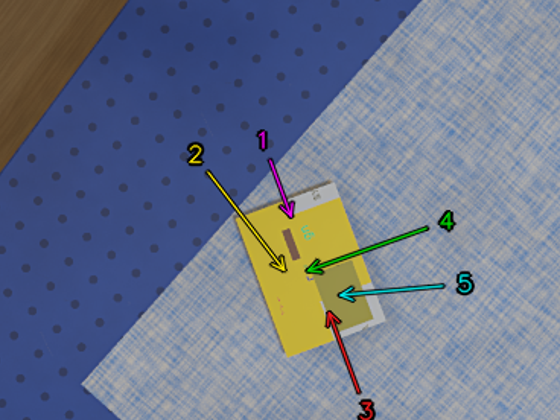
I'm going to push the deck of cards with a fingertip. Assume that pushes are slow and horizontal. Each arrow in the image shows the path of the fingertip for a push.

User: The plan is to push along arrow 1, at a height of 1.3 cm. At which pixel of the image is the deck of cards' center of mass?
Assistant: (311, 269)

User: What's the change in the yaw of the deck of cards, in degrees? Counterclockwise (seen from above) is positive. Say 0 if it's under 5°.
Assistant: 0
